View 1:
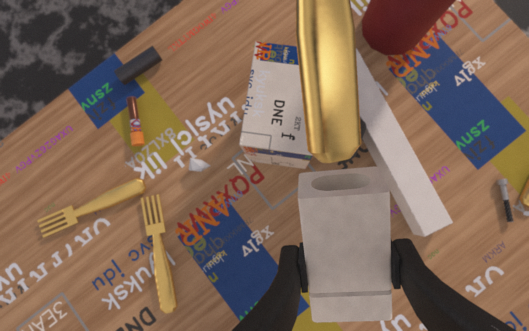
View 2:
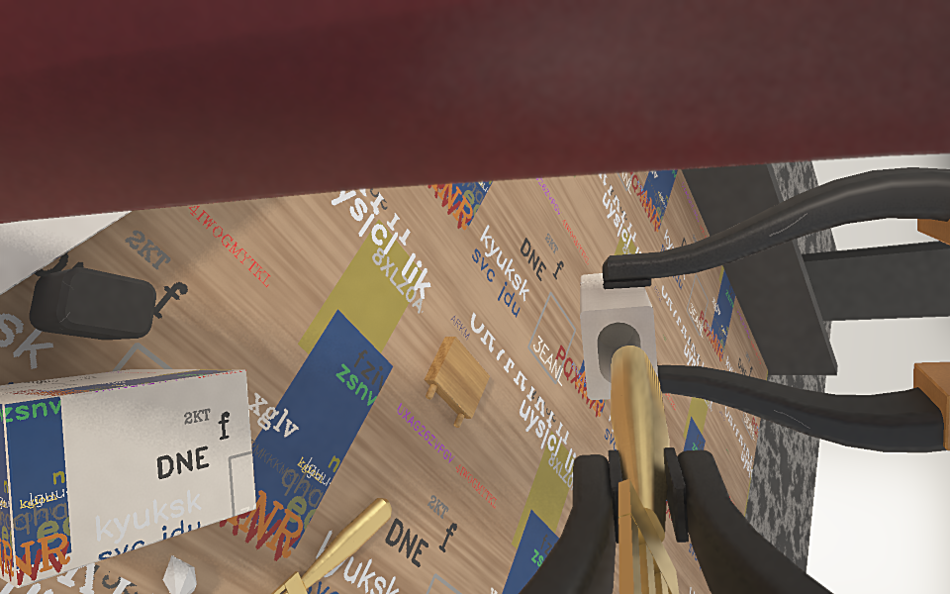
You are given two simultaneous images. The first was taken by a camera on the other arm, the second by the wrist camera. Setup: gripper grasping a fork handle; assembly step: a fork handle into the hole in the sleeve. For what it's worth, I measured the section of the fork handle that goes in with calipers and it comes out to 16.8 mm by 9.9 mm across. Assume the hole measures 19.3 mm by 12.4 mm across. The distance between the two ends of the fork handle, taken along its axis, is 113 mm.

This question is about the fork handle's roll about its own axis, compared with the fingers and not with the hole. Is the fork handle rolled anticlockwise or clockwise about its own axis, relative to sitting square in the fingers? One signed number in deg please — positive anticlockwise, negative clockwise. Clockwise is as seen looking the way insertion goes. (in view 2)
20
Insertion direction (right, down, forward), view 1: [0.14, 0.93, 0.35]
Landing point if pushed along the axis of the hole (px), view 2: [632, 357]

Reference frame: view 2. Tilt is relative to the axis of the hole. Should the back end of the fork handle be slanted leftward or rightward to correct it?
It should be slanted rightward.

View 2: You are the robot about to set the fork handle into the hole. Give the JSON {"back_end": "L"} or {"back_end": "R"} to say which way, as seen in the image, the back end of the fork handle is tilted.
{"back_end": "L"}
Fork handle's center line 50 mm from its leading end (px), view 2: [641, 455]
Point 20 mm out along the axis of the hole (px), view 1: [336, 122]
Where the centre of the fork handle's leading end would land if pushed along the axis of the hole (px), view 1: [337, 186]
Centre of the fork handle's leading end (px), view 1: [335, 158]

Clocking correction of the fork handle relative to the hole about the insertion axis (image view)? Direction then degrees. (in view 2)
CW 20 deg
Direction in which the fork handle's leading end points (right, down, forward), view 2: [0.20, -0.25, 0.95]
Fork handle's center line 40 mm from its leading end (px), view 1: [324, 21]
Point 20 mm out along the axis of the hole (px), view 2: [623, 379]
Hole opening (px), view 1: [340, 181]
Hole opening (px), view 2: [619, 354]
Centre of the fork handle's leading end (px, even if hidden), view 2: [635, 368]

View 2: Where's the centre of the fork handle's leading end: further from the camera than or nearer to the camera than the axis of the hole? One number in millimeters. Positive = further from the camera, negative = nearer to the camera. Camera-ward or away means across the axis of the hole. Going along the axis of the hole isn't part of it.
1.6

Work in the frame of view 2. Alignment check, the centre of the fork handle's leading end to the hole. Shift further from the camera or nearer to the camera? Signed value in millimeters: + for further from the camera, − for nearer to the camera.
-1.6

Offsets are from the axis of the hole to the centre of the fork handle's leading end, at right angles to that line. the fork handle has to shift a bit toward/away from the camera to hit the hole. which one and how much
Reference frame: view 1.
away, 3.6 mm
